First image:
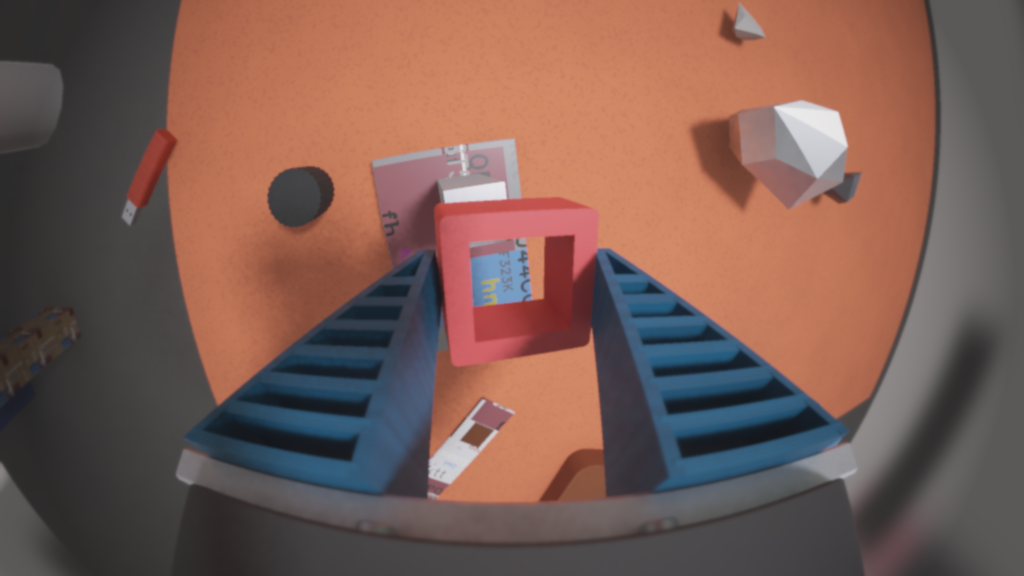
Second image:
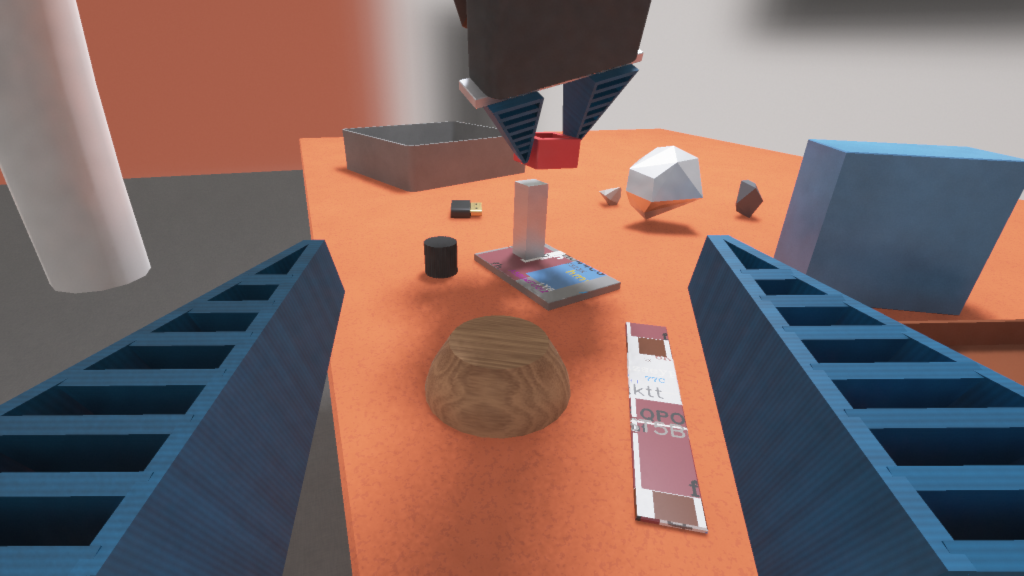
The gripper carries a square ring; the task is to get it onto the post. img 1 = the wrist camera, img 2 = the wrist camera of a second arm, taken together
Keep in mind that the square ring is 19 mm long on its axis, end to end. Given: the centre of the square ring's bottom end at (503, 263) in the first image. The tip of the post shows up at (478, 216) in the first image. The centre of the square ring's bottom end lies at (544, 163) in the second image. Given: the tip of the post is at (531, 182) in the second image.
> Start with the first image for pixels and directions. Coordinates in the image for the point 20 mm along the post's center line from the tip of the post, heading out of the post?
(490, 229)
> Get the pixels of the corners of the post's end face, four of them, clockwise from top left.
(443, 191), (504, 181), (511, 240), (452, 250)
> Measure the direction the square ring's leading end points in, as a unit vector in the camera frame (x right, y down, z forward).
[-0.26, -0.35, 0.90]
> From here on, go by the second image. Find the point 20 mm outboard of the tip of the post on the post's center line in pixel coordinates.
(532, 154)
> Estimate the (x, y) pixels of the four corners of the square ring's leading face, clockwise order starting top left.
(512, 159), (552, 158), (578, 168), (536, 169)
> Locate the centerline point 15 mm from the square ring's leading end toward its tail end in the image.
(547, 141)
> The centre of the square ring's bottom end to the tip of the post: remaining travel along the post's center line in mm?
14.8 mm
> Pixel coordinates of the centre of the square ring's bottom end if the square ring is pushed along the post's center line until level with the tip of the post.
(543, 185)
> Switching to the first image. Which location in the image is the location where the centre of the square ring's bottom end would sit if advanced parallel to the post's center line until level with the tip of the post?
(492, 249)
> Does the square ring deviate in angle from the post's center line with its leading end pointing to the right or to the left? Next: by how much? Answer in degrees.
left, 2°
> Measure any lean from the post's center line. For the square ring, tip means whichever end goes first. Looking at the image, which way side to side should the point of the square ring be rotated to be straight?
Right
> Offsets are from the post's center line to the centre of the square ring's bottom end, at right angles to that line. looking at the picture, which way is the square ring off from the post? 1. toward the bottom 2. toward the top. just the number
1
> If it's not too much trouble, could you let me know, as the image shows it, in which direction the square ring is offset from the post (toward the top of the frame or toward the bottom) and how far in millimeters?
Toward the bottom of the frame, 10.1 mm
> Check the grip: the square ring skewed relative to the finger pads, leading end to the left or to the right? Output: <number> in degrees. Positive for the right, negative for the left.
-15
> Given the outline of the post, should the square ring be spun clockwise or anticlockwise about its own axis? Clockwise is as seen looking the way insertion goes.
anticlockwise
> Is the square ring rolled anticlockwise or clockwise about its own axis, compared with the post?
clockwise
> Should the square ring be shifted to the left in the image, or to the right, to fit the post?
It should be shifted to the left.
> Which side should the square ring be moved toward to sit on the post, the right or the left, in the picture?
left
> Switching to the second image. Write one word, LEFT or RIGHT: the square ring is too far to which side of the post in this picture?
RIGHT
